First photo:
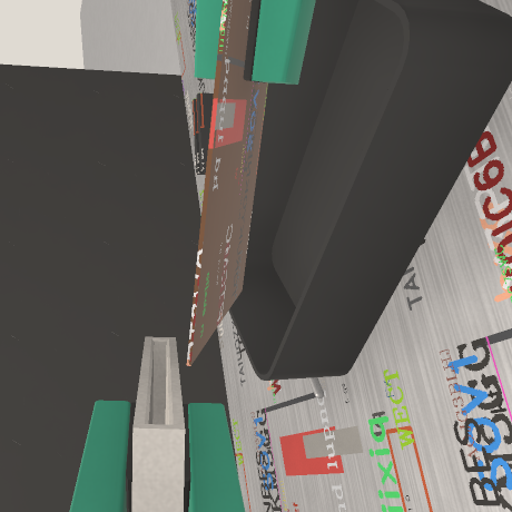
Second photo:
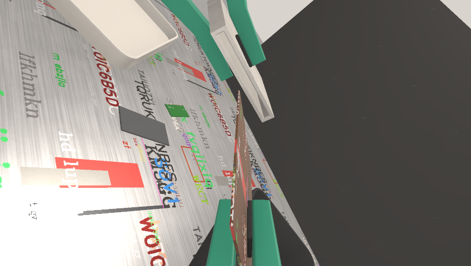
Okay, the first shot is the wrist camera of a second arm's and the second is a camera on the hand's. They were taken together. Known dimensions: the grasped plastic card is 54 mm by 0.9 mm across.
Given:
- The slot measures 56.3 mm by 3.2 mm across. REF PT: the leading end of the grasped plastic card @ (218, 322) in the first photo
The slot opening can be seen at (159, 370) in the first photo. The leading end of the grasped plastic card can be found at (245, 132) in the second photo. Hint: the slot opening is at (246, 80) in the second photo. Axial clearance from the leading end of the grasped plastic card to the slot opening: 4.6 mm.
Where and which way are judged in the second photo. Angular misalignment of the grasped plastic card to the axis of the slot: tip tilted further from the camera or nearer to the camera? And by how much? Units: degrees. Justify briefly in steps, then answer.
If it were straight, the grasped plastic card would be seen about 43° from end-on
It's seen about 34° from end-on
Its rear end leans 43 - 34 = 9° nearer to the camera, so its tip points further from the camera
Answer: Further, 9°
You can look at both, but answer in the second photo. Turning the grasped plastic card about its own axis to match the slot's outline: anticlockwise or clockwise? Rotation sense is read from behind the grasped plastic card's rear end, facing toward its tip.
Anticlockwise
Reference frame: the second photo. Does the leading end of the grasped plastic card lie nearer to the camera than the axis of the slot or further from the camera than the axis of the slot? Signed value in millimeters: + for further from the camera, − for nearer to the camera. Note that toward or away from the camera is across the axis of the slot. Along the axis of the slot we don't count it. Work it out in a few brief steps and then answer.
The second photo: tip at (245, 132), slot at (246, 80)
The first photo: tip at (218, 322), slot at (159, 370)
Let g be the gap along the axis, d the offset away from the second photo's camera, and s the offset to the right in the second photo
s ≈ -6.7 mm
In the second photo it looks 28.4 mm out along the axis: 0.54 g + 0.84 d + 0.03 s = 28.4
In the first photo it looks 12.3 mm out along the axis: 0.96 g + 0.27 d + 0.07 s = 12.3
Solving: g = 4.5 mm, d = 31.1 mm
Answer: 31.1
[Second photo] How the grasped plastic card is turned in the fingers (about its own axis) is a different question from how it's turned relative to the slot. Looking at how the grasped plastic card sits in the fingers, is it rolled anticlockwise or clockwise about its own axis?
Anticlockwise
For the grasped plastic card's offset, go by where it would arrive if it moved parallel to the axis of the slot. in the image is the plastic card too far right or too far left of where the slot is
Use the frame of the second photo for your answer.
too far left
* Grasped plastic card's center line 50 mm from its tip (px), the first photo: (242, 114)
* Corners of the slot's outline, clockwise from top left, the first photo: (153, 339), (166, 339), (169, 423), (148, 422)
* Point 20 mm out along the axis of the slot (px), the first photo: (161, 272)
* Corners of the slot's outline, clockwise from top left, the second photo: (217, 35), (223, 32), (269, 116), (264, 118)
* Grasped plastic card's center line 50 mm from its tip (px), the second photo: (244, 197)
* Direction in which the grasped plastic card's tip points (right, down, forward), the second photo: [0.03, -0.56, 0.83]
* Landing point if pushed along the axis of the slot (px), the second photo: (244, 127)
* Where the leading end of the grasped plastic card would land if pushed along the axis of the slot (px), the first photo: (218, 340)
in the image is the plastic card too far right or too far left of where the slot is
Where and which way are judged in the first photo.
too far right
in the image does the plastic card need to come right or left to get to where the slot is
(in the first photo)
left
